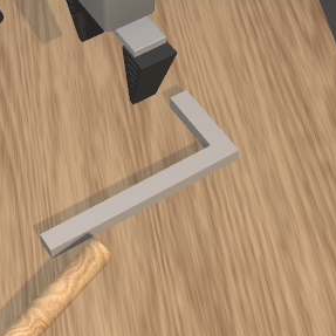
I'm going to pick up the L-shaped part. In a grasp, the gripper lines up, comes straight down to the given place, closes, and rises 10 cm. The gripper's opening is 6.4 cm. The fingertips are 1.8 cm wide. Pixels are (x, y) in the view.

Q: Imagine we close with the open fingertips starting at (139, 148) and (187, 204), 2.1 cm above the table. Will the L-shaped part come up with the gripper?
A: No.
